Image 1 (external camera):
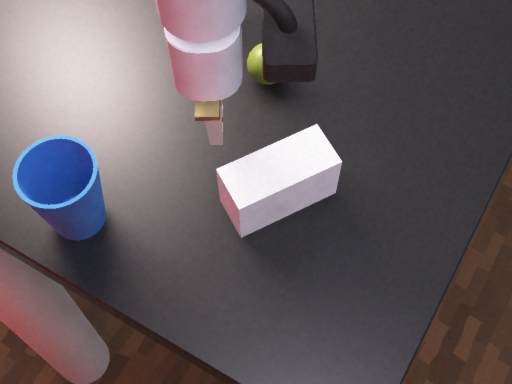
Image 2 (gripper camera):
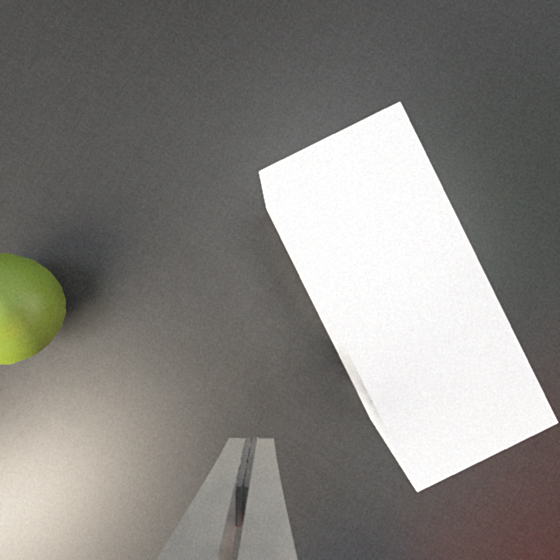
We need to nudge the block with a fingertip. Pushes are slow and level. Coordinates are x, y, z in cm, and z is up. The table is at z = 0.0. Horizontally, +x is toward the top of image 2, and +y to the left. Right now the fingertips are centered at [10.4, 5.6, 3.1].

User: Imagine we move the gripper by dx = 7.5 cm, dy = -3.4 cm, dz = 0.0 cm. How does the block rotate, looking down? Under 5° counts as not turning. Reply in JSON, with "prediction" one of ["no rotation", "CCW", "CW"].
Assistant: {"prediction": "CW"}

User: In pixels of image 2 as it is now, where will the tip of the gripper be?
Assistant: [346, 240]

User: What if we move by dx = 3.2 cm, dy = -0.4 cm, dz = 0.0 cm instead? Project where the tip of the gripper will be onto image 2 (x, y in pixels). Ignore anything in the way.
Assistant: [263, 362]

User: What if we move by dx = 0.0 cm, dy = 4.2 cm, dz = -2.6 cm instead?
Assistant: [157, 425]

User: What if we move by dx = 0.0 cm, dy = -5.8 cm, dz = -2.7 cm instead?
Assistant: [393, 425]

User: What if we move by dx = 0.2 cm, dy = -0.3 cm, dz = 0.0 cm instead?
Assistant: [260, 447]

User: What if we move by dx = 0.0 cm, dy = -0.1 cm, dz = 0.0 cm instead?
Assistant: [255, 453]
